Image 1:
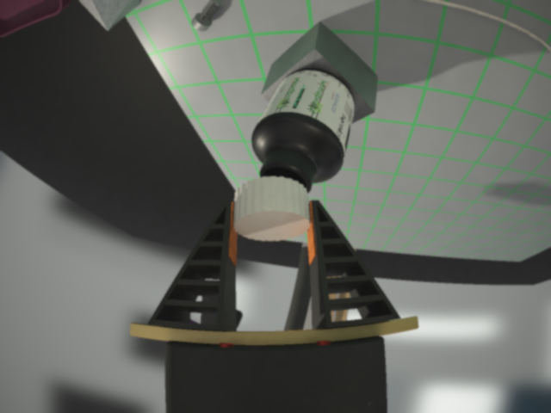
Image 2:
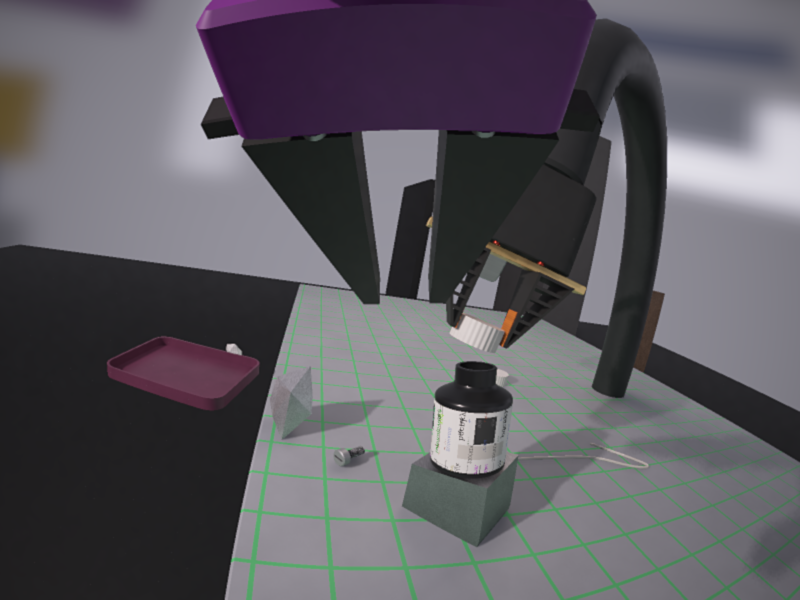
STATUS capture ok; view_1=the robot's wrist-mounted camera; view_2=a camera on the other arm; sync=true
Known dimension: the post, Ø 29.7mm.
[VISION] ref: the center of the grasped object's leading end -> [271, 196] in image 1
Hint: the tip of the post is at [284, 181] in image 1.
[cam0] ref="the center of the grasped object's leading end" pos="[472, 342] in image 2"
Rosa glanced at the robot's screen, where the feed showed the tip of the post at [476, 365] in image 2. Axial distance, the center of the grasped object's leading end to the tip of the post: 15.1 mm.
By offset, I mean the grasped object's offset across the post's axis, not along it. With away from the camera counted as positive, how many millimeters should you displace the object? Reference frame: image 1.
6 mm

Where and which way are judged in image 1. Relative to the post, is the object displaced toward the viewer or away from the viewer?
Toward the viewer

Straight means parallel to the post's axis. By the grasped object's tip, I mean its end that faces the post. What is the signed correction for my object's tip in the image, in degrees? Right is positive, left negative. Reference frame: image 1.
20.0°

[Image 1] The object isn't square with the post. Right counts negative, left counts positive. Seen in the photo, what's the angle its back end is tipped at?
-20.0°
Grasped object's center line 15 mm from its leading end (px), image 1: [271, 224]
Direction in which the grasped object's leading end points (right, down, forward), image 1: [-0.03, -0.89, 0.46]
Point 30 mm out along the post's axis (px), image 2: [479, 323]
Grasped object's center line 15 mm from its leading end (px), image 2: [480, 323]
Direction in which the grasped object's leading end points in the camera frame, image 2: [-0.38, 0.92, 0.09]
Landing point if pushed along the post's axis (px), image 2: [471, 363]
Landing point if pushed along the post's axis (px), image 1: [280, 173]
